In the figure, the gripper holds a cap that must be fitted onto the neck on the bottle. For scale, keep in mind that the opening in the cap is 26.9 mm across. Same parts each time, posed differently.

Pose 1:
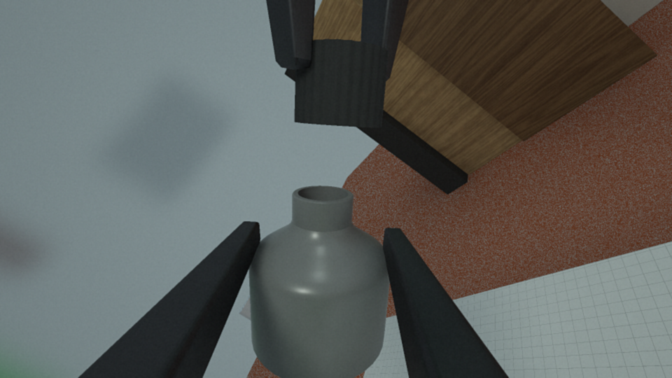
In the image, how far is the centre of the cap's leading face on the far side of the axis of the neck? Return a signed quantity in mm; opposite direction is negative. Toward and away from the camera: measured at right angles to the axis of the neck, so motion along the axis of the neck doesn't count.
-7.6

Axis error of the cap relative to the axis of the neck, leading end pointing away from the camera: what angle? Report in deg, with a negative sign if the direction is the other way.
-1.2

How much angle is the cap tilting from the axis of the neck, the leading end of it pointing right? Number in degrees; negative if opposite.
-1.0

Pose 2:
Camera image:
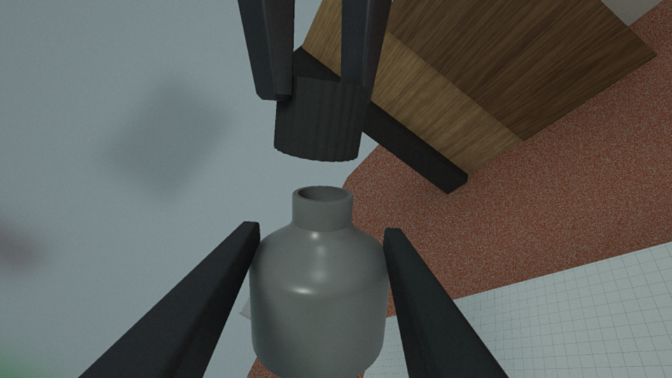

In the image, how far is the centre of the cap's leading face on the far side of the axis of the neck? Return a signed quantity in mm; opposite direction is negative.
-6.7

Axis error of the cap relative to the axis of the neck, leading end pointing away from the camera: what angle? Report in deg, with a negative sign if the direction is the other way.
+5.1

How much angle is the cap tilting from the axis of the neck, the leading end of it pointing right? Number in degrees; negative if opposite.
-5.3
